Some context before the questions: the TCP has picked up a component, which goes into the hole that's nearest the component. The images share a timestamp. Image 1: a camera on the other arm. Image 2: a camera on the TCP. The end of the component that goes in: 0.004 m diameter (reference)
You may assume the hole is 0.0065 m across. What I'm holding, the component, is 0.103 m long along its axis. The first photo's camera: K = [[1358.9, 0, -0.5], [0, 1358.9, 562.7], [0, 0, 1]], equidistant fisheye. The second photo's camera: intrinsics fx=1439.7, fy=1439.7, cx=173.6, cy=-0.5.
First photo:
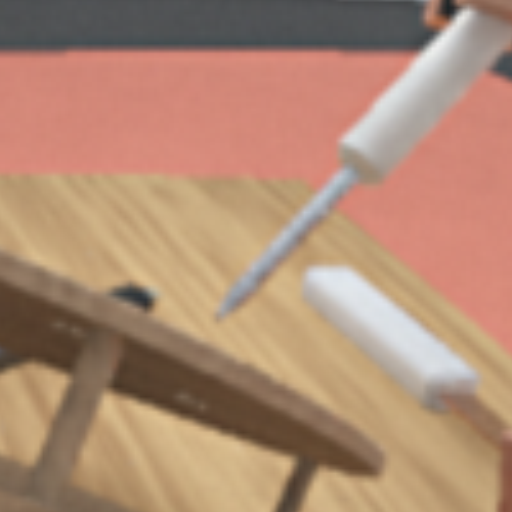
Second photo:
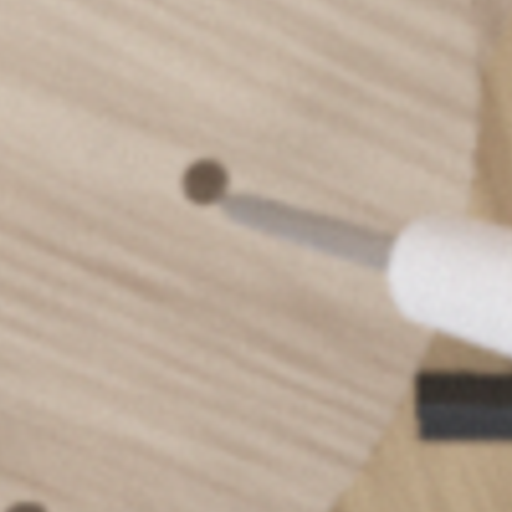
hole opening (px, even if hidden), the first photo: (196, 381)
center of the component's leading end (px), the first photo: (215, 321)
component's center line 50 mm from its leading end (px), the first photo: (388, 134)
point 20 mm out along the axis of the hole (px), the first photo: (237, 279)
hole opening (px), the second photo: (205, 182)
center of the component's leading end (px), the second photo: (215, 200)
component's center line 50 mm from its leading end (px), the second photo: (496, 286)
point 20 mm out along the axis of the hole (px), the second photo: (235, 227)
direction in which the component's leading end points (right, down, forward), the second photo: [-0.49, -0.04, 0.87]
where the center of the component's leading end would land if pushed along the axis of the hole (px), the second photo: (199, 175)
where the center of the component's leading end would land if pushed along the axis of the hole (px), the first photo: (191, 379)

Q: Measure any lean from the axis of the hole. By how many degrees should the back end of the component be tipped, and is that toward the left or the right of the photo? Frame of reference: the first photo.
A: 20°, toward the left.

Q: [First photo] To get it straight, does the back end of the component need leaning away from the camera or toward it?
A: Toward the camera

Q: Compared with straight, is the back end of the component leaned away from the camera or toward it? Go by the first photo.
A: Away from the camera

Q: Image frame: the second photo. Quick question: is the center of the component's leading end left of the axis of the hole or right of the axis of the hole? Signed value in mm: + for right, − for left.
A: -1
